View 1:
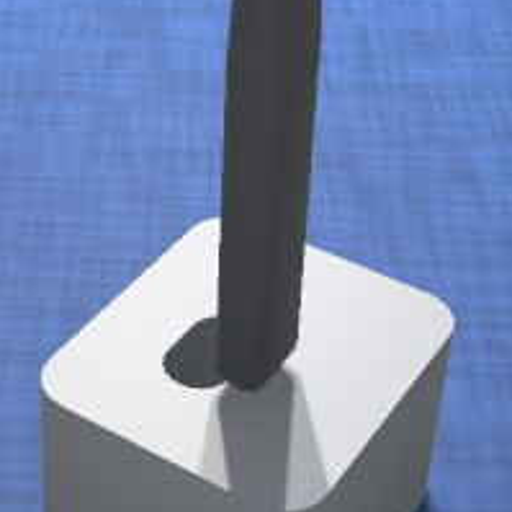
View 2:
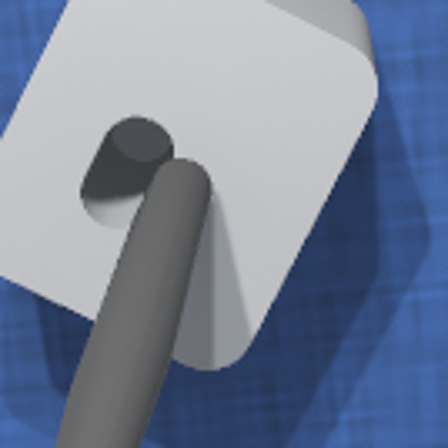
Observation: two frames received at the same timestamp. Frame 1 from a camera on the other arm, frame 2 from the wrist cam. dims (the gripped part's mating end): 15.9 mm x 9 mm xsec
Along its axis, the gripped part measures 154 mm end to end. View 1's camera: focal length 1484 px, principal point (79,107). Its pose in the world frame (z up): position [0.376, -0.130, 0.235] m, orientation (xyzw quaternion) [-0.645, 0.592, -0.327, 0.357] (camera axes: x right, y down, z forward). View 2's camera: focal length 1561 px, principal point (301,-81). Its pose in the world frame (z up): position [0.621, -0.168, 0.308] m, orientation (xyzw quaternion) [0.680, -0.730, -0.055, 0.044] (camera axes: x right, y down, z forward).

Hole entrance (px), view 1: (210,351)
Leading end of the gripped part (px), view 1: (255,371)
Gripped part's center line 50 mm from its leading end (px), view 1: (271,95)
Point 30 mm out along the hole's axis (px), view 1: (220,192)
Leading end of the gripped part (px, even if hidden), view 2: (174,198)
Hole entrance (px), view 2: (127,173)
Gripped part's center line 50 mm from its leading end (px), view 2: (129,344)
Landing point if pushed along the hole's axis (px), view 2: (175,197)
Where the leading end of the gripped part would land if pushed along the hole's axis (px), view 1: (255,372)
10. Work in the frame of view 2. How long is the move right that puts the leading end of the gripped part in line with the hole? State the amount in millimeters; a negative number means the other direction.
-8
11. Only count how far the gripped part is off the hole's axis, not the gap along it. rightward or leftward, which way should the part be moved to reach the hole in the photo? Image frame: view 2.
leftward
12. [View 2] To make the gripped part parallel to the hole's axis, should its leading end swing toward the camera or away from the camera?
Away
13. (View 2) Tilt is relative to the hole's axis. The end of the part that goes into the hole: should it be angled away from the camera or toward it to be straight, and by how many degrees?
Away from the camera, 2°
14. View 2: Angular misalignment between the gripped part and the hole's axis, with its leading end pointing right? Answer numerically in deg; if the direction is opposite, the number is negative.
0
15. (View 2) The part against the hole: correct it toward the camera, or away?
toward the camera
